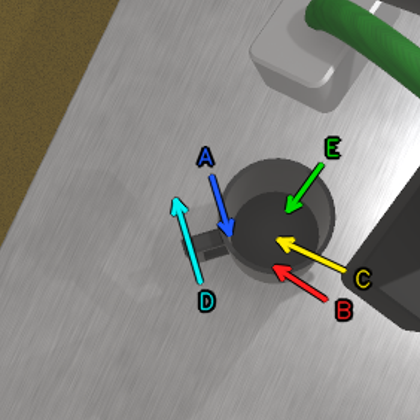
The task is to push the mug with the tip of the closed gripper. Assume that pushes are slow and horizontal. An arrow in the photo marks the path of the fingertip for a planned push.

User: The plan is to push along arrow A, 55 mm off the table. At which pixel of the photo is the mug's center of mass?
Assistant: (267, 230)

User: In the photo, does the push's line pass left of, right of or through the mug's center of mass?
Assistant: Left of it

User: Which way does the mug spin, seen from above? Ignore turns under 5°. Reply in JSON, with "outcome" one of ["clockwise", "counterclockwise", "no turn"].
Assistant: {"outcome": "counterclockwise"}
